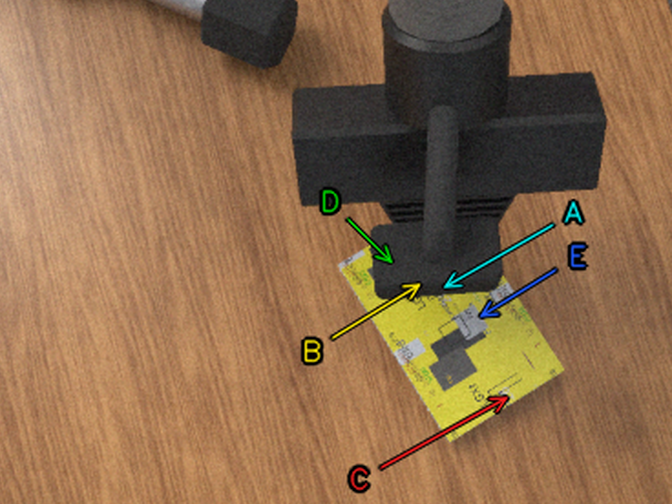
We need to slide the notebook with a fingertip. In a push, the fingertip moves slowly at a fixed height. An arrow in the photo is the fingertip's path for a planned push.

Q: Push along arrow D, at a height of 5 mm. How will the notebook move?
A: It slides along with almost no turn.
